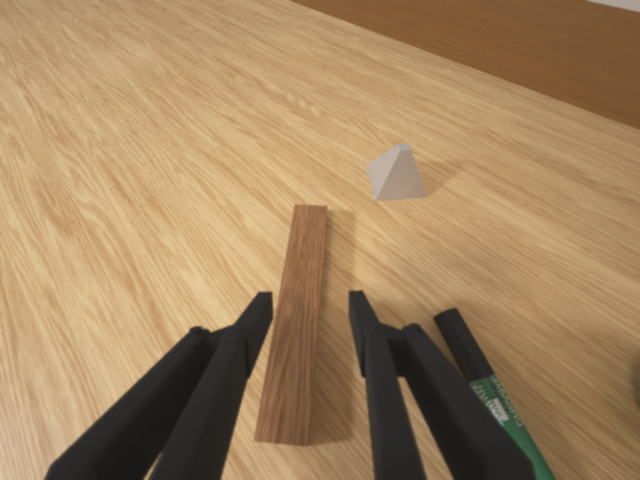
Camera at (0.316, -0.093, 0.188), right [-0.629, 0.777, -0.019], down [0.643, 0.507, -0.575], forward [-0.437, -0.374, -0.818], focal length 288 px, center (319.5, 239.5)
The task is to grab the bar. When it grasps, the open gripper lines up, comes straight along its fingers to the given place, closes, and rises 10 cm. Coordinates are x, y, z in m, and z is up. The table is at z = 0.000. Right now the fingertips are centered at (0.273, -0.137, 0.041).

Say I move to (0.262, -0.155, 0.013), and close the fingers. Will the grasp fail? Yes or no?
No
